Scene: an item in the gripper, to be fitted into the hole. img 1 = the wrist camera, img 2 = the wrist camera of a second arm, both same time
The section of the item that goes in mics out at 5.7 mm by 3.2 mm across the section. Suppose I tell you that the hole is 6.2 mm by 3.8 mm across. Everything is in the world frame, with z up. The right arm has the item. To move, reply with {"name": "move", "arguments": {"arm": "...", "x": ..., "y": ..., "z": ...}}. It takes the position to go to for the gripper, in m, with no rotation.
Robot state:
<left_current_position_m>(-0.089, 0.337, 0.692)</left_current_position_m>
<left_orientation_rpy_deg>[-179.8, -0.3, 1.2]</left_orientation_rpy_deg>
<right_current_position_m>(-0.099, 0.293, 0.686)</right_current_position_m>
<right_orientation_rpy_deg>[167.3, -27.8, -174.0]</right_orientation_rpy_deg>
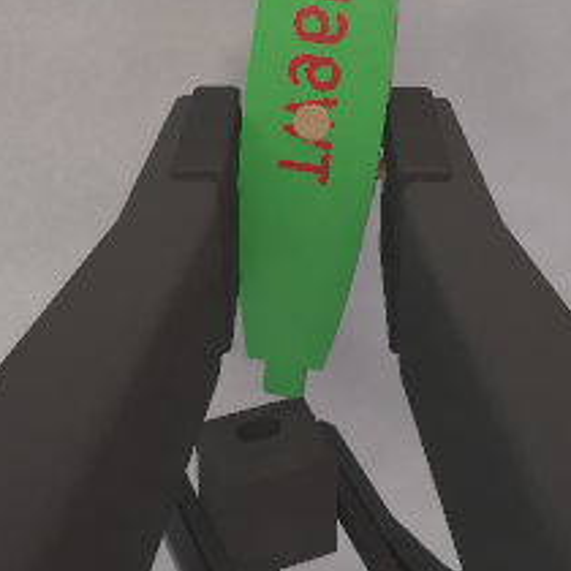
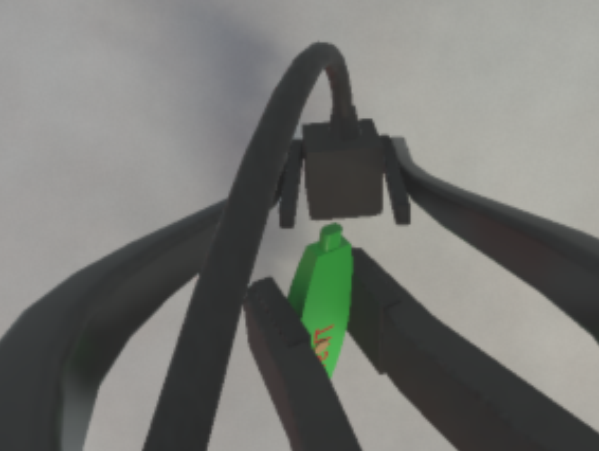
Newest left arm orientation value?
[-179.8, -0.3, 1.2]

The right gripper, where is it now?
(-0.099, 0.293, 0.686)

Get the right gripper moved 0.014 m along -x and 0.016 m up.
{"name": "move", "arguments": {"arm": "right", "x": -0.113, "y": 0.293, "z": 0.702}}
